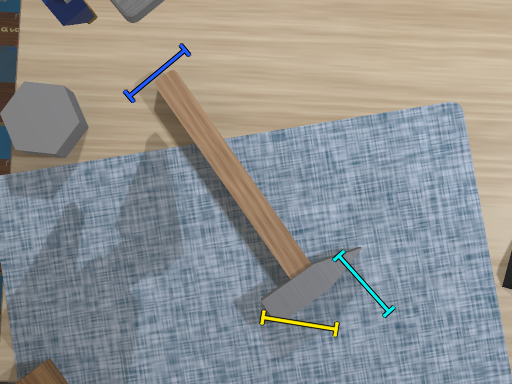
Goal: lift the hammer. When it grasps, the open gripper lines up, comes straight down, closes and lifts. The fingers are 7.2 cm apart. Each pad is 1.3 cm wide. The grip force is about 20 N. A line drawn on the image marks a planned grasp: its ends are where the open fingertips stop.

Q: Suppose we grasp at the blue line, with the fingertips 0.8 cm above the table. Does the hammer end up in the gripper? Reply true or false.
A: false
